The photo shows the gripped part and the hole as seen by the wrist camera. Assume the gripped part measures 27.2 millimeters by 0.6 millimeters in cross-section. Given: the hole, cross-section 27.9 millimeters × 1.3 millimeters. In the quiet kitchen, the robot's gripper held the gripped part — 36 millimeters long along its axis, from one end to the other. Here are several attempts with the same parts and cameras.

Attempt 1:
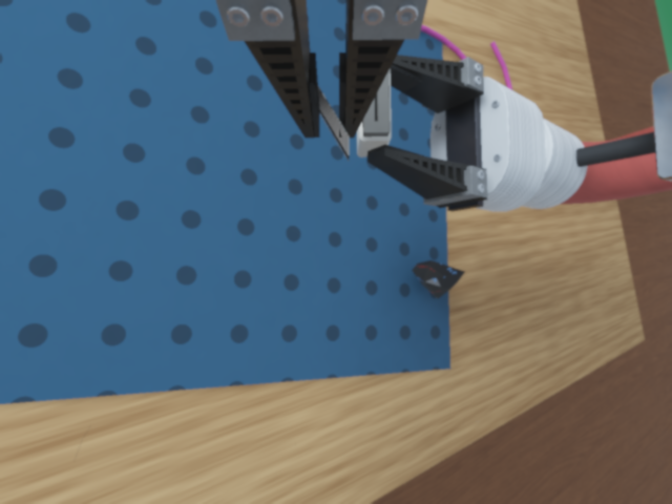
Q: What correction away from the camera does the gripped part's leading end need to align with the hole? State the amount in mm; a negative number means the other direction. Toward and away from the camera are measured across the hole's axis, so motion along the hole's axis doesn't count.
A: 25.7
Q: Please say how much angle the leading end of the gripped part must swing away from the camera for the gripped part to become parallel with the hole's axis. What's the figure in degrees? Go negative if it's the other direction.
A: -3
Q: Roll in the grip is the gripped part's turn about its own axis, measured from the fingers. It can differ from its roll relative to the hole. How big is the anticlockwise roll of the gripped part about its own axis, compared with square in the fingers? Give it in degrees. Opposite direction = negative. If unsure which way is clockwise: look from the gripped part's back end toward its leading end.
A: 30
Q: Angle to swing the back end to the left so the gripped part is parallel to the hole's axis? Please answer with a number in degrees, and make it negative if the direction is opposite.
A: -1
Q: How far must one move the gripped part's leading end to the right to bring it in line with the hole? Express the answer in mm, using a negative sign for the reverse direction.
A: 18.2
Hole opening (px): (376, 93)
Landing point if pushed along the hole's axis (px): (334, 140)
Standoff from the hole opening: 5.3 mm

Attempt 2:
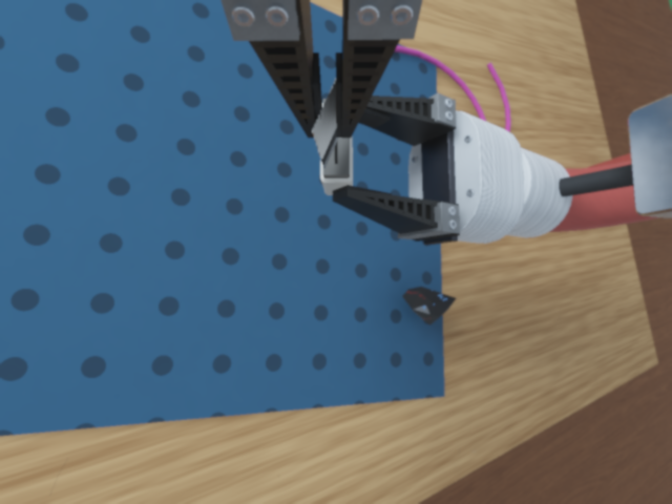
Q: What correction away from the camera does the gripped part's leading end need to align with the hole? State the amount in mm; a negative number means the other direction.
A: 6.2
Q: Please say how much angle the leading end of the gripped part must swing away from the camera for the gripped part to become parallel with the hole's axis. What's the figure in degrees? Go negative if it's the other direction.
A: 5
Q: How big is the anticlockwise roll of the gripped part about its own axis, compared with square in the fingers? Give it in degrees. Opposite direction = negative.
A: -23
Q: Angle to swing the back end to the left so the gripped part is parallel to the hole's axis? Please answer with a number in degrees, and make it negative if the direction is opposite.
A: -2
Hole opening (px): (336, 136)
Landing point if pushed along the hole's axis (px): (336, 148)
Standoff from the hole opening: 6.9 mm

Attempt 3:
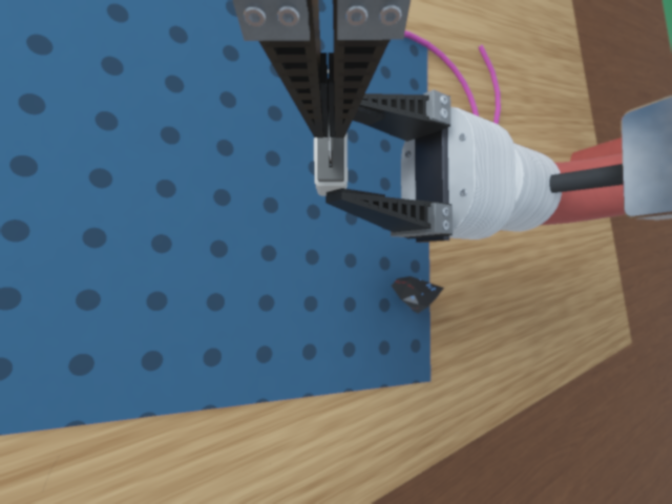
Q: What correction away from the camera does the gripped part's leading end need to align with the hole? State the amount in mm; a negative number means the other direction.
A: 0.0
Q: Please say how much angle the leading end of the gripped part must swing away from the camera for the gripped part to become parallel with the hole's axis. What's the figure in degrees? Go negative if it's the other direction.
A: 0
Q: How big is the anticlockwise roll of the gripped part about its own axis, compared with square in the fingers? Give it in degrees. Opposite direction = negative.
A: 0
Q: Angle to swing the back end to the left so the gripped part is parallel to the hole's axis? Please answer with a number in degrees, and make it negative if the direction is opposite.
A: 0
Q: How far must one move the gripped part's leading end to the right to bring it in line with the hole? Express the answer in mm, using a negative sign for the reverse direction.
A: 0.0
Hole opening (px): (330, 138)
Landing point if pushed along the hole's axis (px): (330, 138)
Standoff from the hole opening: 1.8 mm

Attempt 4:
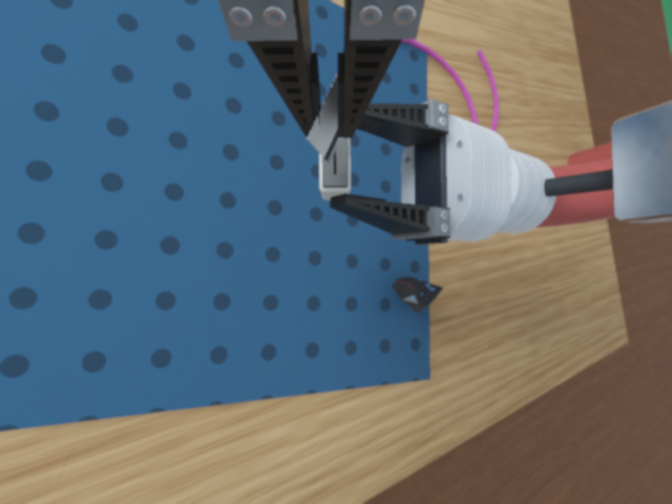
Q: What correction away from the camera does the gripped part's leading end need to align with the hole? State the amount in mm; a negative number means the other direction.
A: -0.8
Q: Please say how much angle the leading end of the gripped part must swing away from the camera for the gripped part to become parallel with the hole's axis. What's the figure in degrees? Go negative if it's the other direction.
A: 0
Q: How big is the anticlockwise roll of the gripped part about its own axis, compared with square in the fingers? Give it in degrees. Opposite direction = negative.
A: -26
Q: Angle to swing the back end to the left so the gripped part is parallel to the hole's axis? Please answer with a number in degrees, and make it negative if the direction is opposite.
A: -12
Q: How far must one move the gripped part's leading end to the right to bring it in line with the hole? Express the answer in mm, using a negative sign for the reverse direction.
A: -3.1
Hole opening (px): (334, 147)
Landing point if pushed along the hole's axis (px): (340, 145)
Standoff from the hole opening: 13.1 mm

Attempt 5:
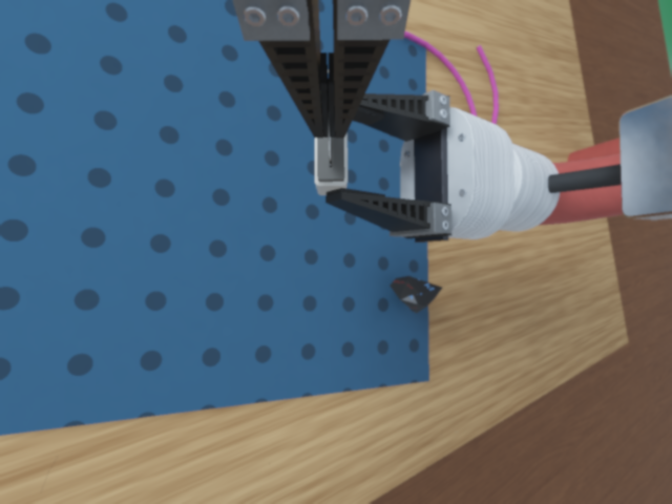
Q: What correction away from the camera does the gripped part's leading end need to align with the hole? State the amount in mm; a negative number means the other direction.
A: 0.2
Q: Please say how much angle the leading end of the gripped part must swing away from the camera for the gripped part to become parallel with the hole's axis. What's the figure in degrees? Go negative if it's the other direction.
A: 0
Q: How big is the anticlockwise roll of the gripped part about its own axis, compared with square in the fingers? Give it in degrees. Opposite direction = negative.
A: 0
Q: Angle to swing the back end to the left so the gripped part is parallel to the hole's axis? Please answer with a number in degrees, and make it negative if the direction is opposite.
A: 0
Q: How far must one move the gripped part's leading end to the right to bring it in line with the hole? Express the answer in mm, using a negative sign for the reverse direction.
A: 0.1
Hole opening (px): (330, 138)
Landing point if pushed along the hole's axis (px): (330, 138)
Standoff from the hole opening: 2.2 mm

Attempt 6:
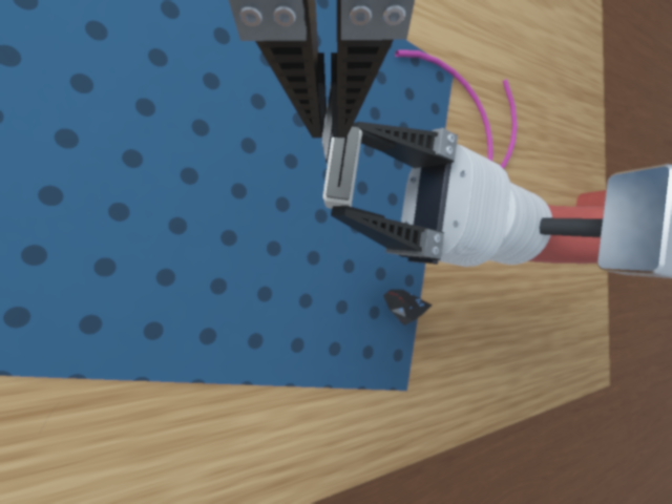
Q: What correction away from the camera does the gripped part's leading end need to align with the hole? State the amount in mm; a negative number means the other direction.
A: -4.5
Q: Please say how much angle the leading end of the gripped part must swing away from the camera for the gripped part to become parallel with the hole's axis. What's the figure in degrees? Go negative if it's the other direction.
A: 0
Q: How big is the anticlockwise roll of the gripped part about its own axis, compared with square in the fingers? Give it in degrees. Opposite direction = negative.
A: -8
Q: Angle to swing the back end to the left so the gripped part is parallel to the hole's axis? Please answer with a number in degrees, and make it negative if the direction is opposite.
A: -1
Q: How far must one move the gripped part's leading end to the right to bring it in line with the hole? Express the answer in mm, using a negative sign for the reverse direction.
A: 5.3
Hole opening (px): (342, 161)
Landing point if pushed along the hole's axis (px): (332, 153)
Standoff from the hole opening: 26.7 mm
